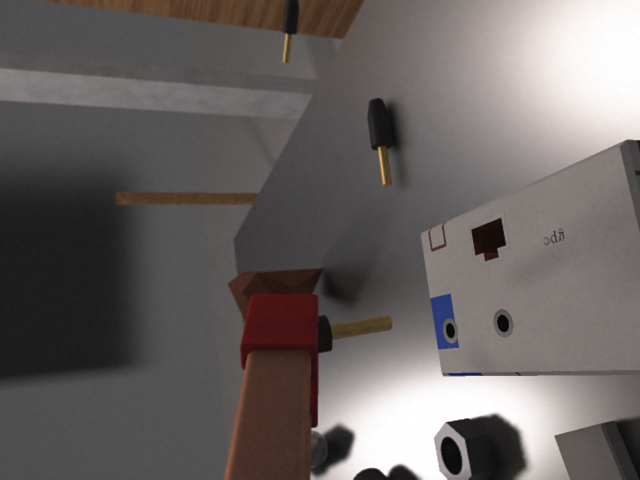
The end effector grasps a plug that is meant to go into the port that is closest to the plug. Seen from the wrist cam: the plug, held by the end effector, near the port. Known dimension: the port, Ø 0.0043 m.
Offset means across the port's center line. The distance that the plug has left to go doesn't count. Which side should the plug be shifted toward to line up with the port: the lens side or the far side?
the lens side
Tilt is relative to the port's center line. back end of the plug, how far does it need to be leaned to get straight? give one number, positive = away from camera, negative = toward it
-8°
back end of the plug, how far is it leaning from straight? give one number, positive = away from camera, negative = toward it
+8°
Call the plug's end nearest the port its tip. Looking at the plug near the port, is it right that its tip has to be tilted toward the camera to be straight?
No
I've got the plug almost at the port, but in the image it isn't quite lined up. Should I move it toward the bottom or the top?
bottom
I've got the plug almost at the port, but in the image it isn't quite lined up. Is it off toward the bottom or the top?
top
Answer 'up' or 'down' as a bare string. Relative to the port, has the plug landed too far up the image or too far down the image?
up
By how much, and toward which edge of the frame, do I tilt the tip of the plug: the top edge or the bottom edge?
4° toward the bottom edge
